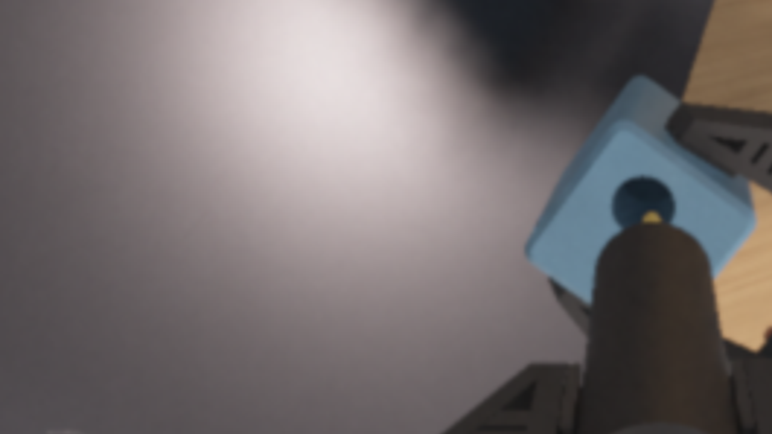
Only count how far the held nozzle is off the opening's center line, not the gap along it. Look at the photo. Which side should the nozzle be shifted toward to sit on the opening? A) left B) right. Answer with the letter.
A
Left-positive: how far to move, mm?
2.0 mm
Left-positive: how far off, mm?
-2.0 mm
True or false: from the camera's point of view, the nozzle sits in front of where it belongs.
True
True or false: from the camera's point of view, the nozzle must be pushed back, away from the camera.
True
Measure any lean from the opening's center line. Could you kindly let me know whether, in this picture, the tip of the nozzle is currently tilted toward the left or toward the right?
The tip is tilted toward the left.
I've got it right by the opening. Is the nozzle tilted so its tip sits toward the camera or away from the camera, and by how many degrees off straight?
Tip toward the camera, 3°
